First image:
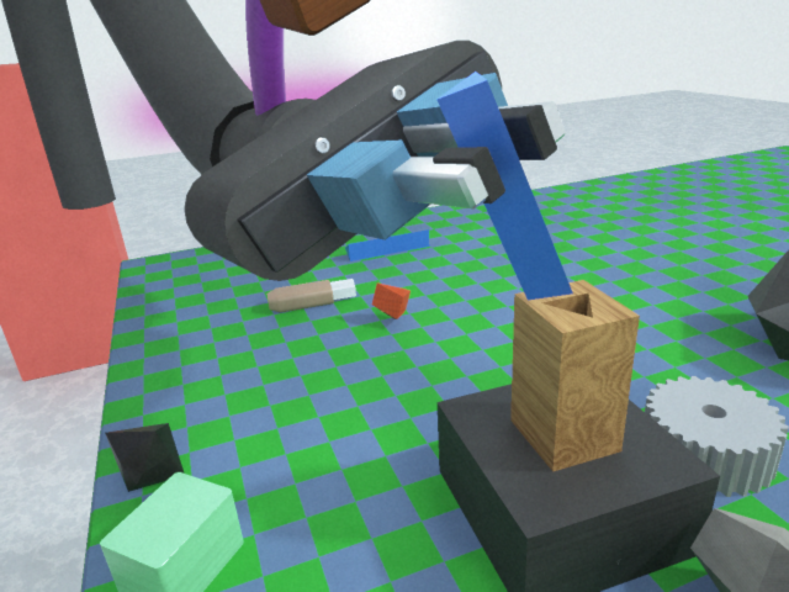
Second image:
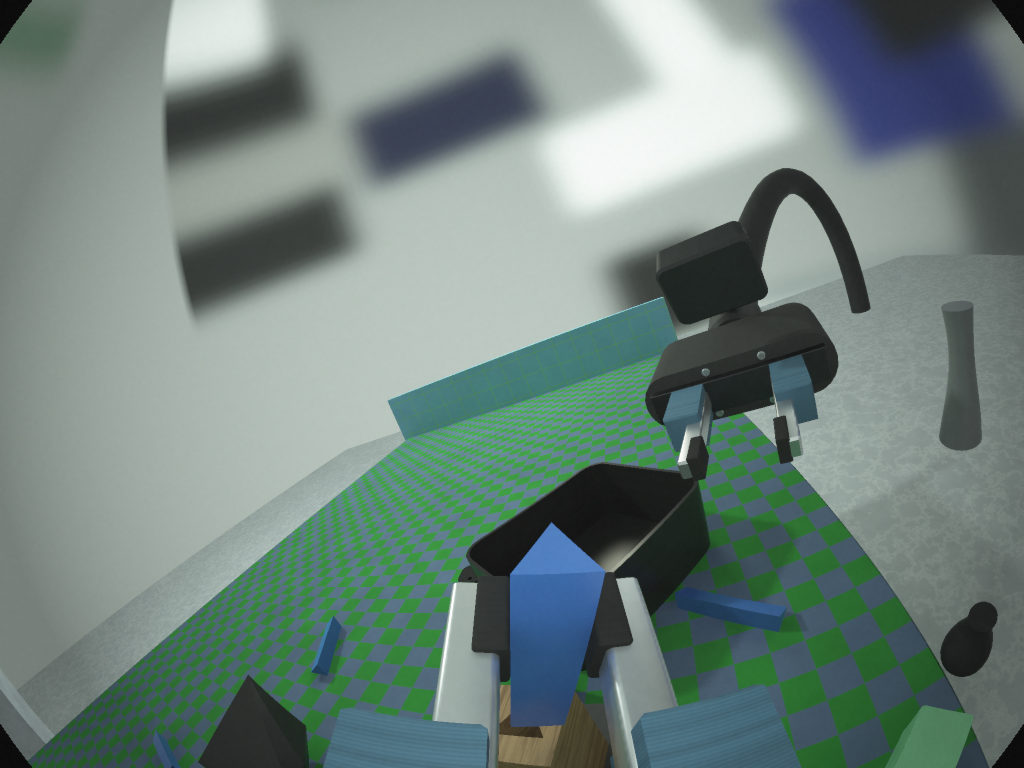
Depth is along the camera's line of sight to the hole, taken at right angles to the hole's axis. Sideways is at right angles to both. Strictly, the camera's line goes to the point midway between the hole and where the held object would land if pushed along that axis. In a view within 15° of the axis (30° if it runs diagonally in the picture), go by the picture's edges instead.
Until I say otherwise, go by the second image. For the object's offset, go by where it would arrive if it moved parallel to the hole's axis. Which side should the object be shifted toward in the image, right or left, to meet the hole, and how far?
Left, 5.3 mm
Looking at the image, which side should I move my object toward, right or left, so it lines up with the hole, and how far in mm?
Left, 5.3 mm
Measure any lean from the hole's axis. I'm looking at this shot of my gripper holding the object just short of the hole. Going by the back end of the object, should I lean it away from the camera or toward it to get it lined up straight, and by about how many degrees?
Away from the camera, 19.5°
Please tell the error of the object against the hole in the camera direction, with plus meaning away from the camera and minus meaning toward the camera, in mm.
-5.6 mm
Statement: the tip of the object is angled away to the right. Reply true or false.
false
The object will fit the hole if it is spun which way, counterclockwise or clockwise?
clockwise
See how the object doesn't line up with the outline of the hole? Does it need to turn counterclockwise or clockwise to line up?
clockwise
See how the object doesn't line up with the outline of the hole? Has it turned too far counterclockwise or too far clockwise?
counterclockwise
